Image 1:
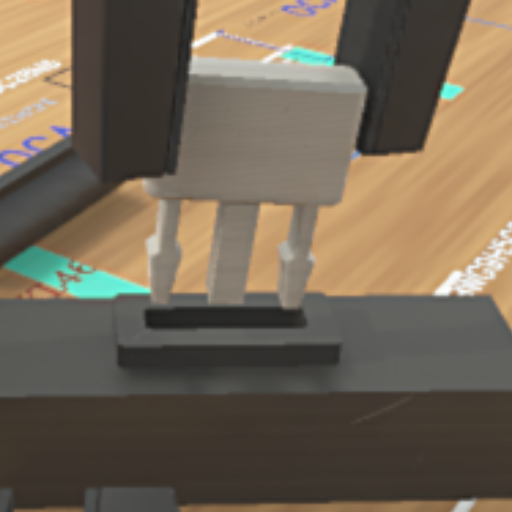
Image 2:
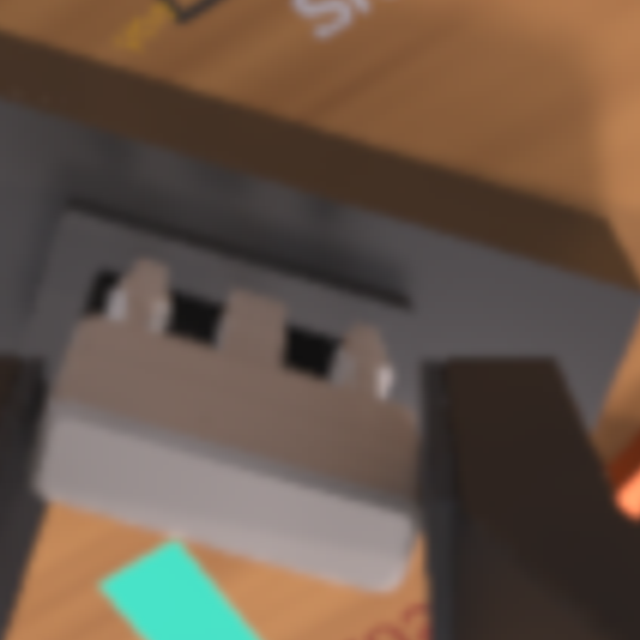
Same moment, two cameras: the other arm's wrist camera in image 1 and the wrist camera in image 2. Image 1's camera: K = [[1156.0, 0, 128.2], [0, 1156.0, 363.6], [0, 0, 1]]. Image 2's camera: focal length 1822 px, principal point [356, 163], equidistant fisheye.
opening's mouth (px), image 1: [225, 317]
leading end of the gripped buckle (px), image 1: [223, 295]
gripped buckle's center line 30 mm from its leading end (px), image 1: [251, 127]
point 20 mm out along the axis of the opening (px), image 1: [233, 214]
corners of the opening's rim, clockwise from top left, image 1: [142, 307], [302, 306], [309, 328], [145, 329]
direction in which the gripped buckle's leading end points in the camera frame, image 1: [-0.09, 0.81, 0.57]
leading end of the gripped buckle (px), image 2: [251, 321]
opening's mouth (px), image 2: [218, 335]
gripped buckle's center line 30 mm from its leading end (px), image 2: [232, 455]
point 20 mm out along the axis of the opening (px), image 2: [216, 423]
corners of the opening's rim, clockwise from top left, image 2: [96, 265], [359, 343], [336, 402], [77, 326]
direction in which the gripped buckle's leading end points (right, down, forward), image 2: [0.00, -0.29, 0.96]
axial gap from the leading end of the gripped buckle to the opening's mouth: 8 mm
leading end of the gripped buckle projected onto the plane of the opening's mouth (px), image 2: [250, 289]
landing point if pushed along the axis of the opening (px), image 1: [220, 336]
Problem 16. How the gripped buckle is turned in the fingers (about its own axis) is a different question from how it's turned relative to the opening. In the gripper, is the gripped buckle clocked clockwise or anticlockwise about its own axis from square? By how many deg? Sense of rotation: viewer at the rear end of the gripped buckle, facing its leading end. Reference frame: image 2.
clockwise, 18°
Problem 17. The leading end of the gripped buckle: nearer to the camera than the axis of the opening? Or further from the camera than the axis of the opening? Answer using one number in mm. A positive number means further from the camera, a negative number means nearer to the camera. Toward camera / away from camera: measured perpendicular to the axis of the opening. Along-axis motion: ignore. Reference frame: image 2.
-5
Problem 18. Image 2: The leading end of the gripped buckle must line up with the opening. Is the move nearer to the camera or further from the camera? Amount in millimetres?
further, 5 mm
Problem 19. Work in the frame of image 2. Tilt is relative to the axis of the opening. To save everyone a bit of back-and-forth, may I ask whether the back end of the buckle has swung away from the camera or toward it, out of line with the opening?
Toward
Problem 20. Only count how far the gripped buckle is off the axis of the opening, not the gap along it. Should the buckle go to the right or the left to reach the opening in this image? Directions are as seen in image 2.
The left
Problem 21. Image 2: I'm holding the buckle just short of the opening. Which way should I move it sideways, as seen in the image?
Left.
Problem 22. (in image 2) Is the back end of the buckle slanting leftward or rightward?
It slants leftward.
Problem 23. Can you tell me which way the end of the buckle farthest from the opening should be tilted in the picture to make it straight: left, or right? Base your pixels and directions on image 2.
Right
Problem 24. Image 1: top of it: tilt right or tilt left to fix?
left
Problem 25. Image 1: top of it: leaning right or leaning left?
right
